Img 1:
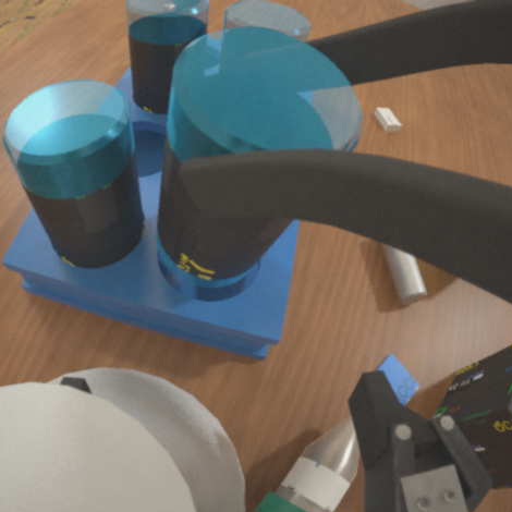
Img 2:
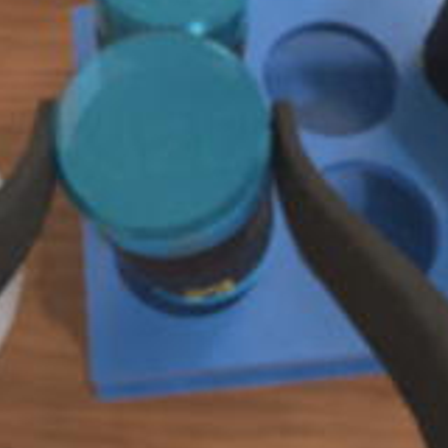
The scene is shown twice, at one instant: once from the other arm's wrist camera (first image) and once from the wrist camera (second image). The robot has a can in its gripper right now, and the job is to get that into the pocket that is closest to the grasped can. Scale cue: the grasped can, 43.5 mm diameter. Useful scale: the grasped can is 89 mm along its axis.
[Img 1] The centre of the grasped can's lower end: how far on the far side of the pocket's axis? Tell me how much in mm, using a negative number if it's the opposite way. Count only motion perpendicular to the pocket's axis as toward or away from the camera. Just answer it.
3
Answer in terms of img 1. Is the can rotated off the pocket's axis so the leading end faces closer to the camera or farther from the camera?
Farther
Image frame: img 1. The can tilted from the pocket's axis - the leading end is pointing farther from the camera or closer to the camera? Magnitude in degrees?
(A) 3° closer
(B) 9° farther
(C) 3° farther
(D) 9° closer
B
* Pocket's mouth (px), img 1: [209, 253]
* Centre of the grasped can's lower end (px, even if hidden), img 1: [208, 238]
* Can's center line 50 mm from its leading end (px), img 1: [235, 174]
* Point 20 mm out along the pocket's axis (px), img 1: [213, 226]
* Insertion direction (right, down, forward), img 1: [-0.05, 0.49, 0.87]
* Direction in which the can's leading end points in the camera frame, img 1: [-0.14, 0.32, 0.93]
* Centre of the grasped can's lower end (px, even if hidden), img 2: [199, 229]
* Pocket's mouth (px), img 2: [188, 243]
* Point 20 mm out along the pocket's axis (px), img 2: [189, 217]
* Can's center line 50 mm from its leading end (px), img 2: [179, 181]
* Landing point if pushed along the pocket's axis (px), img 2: [198, 236]
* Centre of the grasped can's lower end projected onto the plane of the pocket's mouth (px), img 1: [207, 246]
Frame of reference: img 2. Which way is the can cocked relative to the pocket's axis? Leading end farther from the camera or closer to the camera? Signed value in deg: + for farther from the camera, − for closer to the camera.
9
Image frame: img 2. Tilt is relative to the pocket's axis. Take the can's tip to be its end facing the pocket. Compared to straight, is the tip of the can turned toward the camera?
No
